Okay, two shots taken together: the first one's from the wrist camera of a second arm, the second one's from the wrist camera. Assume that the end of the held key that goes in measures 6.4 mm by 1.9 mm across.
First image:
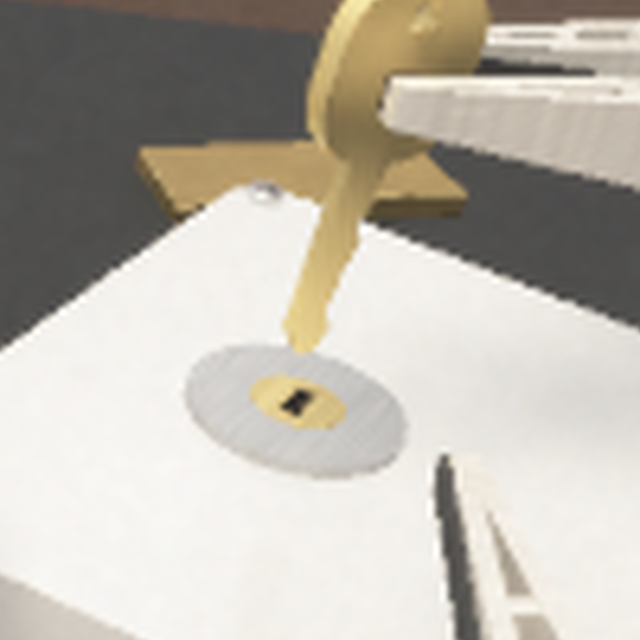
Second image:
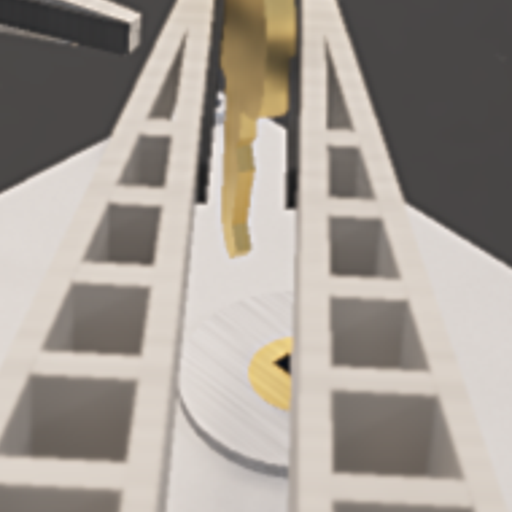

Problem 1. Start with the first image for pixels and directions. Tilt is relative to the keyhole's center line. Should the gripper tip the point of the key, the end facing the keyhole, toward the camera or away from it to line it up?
Away from it

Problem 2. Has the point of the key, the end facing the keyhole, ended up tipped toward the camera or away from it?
Toward the camera

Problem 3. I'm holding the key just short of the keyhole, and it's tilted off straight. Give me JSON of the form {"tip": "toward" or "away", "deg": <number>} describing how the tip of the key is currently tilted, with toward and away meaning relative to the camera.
{"tip": "toward", "deg": 2}

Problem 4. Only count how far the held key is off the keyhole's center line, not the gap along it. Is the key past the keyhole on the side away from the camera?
No

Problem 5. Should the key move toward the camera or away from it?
away

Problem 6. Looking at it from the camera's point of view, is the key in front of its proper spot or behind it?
front

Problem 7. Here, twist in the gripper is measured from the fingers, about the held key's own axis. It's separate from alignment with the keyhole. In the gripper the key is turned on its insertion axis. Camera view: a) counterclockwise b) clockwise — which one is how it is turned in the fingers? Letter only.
a

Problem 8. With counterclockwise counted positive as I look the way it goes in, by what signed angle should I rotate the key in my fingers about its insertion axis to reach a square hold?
-19°

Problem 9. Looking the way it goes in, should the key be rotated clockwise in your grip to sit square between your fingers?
Yes

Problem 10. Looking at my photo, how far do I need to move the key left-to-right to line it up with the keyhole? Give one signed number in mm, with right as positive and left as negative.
+1.5 mm

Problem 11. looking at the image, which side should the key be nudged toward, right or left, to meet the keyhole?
right

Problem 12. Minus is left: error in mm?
-1.5 mm

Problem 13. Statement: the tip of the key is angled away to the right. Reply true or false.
false

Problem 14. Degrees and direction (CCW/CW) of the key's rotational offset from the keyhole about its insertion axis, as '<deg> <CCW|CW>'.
27 CW
